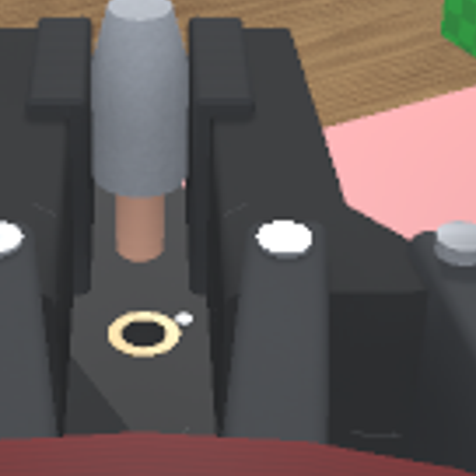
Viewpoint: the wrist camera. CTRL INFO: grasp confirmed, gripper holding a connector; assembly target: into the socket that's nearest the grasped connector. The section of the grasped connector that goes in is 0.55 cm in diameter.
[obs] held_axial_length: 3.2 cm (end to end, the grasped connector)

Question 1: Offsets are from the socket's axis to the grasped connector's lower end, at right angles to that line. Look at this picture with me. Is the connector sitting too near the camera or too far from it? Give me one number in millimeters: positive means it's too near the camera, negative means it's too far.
+3 mm

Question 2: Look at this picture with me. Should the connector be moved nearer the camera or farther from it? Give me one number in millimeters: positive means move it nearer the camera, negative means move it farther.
-3 mm

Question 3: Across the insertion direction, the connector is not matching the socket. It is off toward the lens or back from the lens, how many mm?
Toward the lens, 3 mm.
